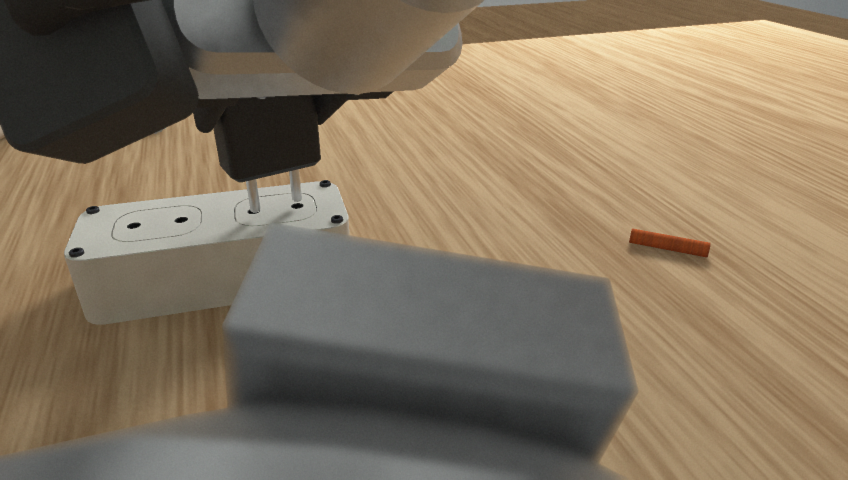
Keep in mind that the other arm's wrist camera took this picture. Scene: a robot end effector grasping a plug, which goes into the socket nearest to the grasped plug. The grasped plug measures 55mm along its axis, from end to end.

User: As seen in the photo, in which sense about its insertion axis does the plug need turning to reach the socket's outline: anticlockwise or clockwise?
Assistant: clockwise
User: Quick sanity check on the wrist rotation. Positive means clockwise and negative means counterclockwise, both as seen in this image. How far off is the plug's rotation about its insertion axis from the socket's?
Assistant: -17°
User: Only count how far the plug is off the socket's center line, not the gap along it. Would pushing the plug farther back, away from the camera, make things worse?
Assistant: No
